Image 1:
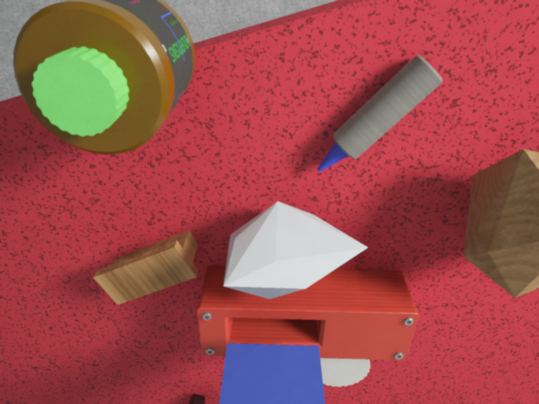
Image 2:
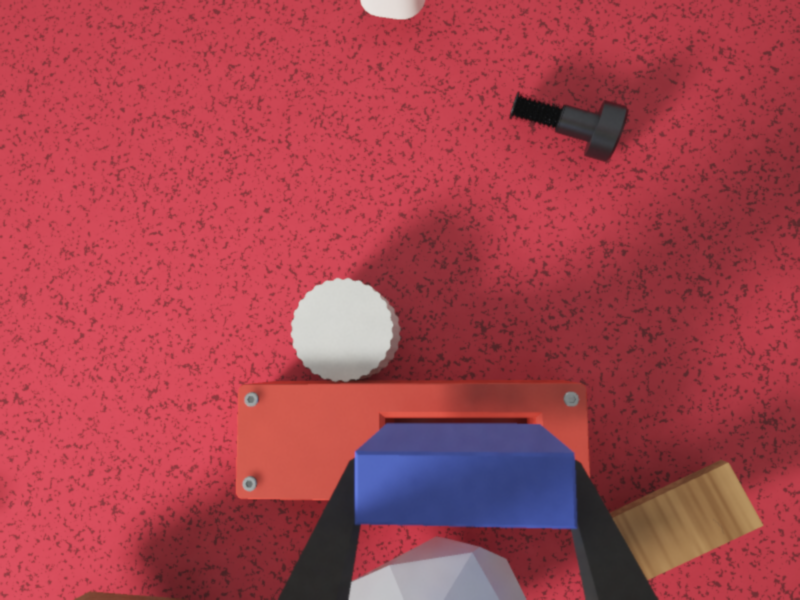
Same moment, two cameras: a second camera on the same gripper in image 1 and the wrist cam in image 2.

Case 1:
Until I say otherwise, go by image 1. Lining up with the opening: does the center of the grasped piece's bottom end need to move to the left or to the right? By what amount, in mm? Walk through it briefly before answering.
Leading end at [272, 353], opening at [274, 332]
Gap along the axis ≈ 13.3 mm
Pushed straight in, it lands at [273, 334]
Its miss has a component of 1.6 px to the left
Scale that way ≈ 1.71 px/mm
Offset = 1.6 / 1.71 = 0.9 mm
Final answer: 0.9 mm right
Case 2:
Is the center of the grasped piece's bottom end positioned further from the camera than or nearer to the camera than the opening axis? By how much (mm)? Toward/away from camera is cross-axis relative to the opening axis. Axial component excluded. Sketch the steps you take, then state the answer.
Leading end at [272, 353], opening at [274, 332]
Gap along the axis ≈ 13.3 mm
Pushed straight in, it lands at [273, 334]
Its miss has a component of 1.4 px further from the camera
Scale that way ≈ 1.16 px/mm
Offset = 1.4 / 1.16 = 1.2 mm
Final answer: 1.2 mm further
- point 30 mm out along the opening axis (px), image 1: [274, 379]
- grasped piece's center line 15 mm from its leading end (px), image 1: [272, 377]
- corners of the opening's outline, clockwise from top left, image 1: [228, 319], [321, 322], [319, 345], [229, 343]
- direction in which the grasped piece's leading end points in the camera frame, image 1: [0.01, -0.52, 0.86]
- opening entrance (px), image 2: [460, 446]
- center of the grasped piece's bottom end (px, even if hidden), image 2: [462, 448]
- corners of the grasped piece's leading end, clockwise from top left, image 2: [389, 425], [537, 425], [538, 473], [389, 471]
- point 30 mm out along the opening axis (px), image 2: [459, 461]
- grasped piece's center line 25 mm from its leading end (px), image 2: [463, 462]
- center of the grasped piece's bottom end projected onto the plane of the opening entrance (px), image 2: [462, 443]
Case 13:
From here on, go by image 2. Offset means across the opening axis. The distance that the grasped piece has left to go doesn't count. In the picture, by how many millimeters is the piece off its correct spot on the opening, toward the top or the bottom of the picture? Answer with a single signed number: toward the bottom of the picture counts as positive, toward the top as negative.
-1.2 mm
